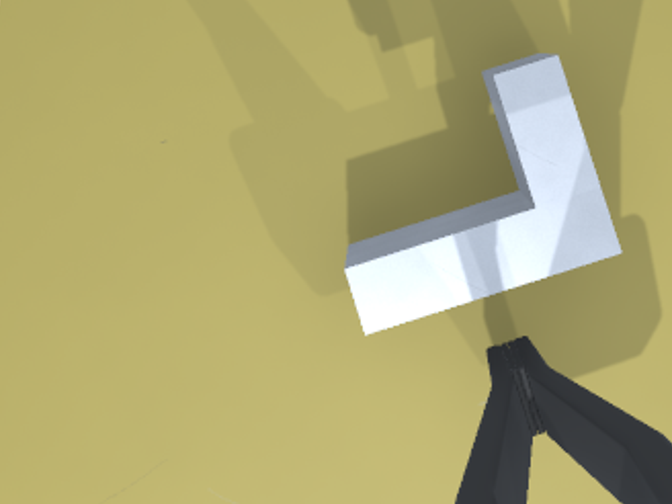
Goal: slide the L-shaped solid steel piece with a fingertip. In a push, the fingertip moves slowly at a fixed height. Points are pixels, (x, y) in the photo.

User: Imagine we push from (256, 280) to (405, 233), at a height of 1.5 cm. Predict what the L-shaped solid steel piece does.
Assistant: It slides along with almost no turn.
